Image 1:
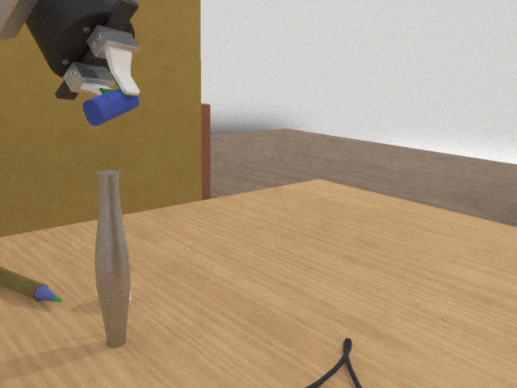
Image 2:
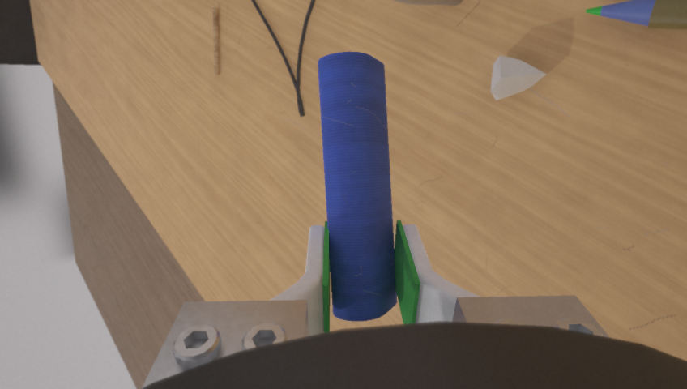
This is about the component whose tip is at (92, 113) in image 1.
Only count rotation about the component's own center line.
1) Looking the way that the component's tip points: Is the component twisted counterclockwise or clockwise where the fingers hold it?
Counterclockwise
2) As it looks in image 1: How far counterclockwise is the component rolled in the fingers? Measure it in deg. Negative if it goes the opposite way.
-30
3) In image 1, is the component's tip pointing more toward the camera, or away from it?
Toward
